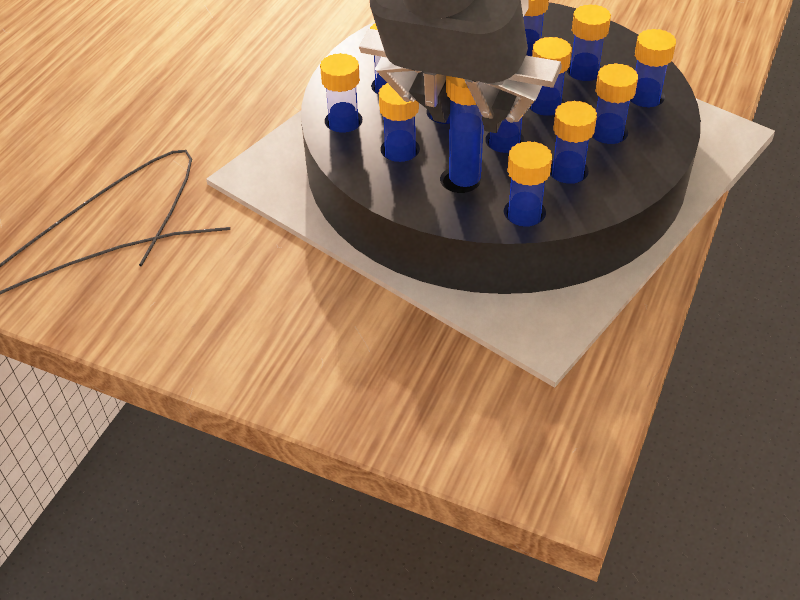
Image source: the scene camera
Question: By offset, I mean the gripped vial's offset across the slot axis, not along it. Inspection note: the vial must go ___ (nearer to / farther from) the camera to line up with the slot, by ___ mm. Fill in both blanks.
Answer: Farther from, 5.9 mm
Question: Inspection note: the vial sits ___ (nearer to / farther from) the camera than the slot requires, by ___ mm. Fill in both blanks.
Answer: Nearer to, 5.9 mm
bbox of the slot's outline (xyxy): [443, 167, 477, 190]
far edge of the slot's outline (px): (460, 167)
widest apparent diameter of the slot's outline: 35 px
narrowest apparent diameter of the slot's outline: 23 px
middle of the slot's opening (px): (460, 179)
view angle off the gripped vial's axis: 45°
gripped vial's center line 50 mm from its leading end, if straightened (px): (467, 112)
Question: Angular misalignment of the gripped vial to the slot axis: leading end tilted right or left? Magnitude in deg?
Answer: 0°
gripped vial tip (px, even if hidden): (464, 176)
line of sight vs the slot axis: 49°
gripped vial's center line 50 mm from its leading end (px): (467, 116)
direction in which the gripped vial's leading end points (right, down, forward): [0.02, 0.62, 0.79]
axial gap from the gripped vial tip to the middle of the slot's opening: 7.7 mm
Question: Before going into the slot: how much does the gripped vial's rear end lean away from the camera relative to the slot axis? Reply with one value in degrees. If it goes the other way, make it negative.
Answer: -4
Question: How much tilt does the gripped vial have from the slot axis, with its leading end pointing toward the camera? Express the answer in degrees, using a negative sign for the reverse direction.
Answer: -4
